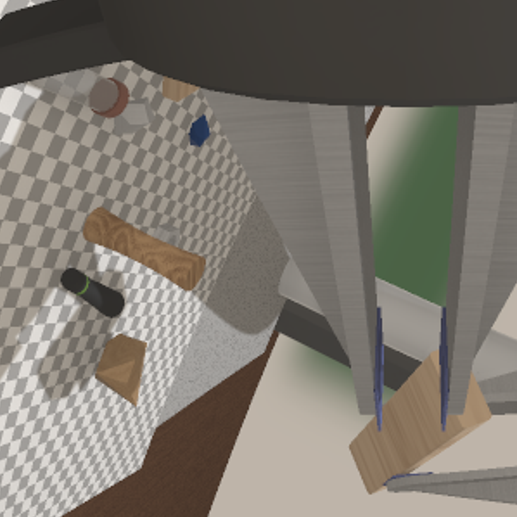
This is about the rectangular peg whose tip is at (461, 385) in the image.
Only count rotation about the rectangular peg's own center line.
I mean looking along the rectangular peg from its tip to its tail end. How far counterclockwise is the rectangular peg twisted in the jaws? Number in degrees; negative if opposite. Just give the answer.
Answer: 17
